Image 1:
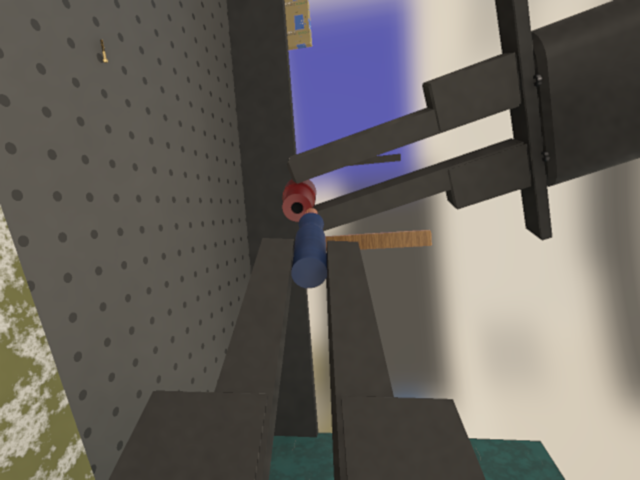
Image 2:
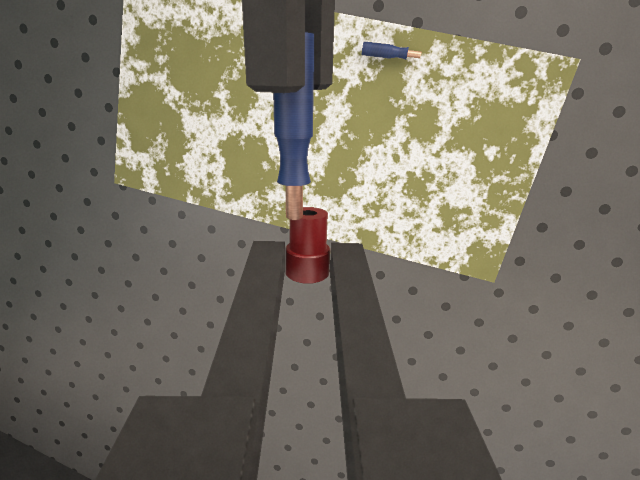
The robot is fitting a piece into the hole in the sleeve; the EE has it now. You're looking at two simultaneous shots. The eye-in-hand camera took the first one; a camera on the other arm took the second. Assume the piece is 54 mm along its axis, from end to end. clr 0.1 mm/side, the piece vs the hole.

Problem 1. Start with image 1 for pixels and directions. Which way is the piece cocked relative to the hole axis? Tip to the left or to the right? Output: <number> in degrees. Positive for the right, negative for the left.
-1.5
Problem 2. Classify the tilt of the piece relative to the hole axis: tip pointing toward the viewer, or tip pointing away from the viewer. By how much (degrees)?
Toward, 0.1°
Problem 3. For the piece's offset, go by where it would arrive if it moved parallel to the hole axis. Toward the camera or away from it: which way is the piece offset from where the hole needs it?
Away
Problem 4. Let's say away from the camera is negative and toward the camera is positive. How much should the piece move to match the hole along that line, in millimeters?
+2 mm
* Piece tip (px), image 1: (311, 213)
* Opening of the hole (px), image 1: (297, 207)
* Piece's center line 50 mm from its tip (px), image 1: (309, 266)
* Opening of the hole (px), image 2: (308, 212)
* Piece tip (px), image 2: (294, 216)
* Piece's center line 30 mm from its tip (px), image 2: (293, 124)
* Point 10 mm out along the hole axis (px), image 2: (309, 185)
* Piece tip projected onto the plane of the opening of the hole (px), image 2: (294, 217)
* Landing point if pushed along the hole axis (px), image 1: (311, 213)
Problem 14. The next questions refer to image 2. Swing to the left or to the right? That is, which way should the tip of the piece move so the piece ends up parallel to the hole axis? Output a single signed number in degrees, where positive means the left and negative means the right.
0.8
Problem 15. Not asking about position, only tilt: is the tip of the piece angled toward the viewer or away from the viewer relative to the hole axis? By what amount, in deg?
Away, 1.2°
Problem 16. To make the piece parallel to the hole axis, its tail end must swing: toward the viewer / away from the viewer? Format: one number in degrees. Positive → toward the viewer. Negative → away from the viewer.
-1.2
